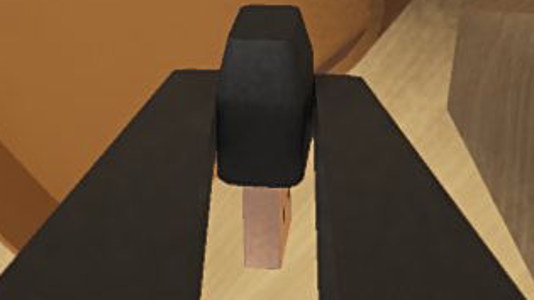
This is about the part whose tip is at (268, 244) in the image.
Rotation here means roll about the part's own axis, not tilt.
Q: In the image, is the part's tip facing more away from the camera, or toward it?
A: Away

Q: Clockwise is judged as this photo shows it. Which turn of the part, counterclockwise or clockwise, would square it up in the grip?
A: Counterclockwise

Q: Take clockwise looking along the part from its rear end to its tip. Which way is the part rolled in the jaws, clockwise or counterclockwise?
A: Clockwise
